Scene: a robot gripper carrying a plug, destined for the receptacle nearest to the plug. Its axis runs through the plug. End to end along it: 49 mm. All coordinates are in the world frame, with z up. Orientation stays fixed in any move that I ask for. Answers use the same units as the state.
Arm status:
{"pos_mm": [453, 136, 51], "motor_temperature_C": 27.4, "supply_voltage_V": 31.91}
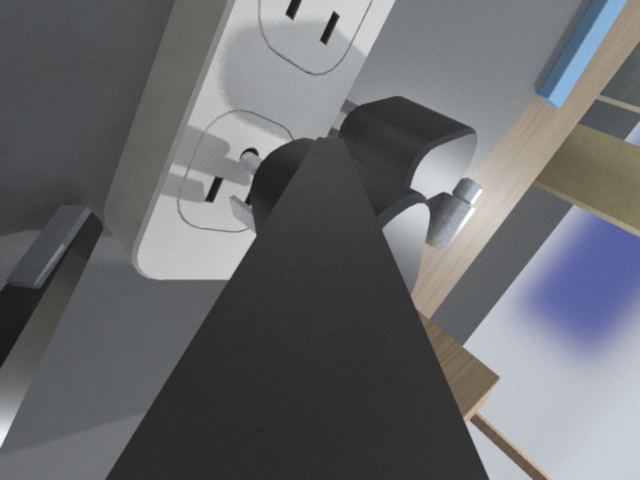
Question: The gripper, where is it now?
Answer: [453, 136, 51]

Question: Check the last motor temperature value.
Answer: 27.4 C

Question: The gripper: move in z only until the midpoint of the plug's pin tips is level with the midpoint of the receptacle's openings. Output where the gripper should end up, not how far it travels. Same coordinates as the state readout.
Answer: [453, 136, 48]
